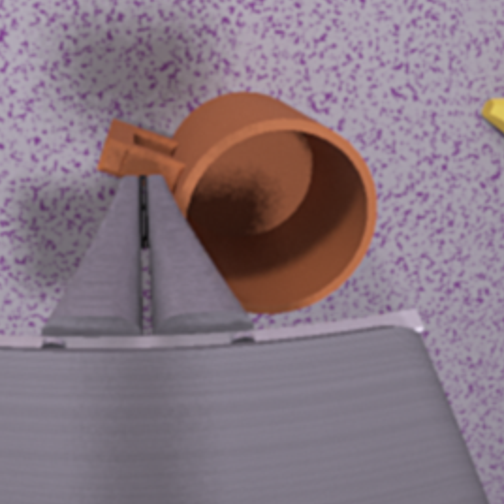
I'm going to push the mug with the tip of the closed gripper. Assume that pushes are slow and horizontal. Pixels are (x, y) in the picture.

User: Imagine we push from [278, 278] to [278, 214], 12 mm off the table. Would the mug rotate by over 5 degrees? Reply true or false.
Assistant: true
